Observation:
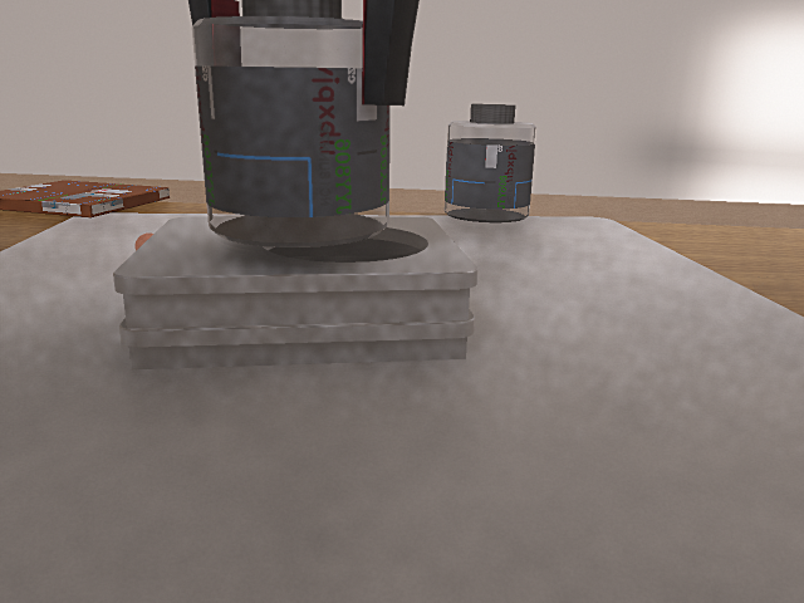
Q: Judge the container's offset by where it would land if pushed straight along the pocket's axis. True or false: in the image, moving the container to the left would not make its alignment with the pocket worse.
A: False
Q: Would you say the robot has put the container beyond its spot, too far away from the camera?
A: No
